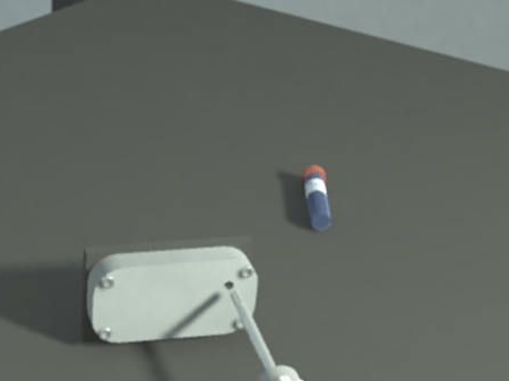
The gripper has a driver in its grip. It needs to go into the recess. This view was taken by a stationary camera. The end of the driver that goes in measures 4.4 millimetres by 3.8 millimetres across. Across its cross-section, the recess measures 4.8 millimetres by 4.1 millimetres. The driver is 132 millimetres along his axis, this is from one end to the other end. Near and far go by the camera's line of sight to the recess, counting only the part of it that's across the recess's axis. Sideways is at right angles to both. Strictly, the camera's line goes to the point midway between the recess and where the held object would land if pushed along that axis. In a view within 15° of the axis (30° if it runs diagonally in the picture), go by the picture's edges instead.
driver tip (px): (234, 293)
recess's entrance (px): (228, 285)
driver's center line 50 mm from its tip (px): (270, 368)
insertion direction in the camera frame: [-0.16, -0.49, 0.86]
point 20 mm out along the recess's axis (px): (243, 311)
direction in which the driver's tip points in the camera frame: [-0.13, -0.54, 0.84]
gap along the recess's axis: 6 mm
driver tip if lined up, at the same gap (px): (233, 293)
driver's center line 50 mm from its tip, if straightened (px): (275, 363)
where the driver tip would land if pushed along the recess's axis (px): (230, 285)
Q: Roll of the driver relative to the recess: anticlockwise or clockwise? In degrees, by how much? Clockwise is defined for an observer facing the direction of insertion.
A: Hard to tell from this view: probably between 13° clockwise and 18° anticlockwise. A closer look or another angle would help.
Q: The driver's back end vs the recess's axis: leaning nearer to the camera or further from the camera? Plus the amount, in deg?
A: further, 1°
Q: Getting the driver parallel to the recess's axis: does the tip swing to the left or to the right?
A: left
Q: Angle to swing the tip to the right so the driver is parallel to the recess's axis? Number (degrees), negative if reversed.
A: -3
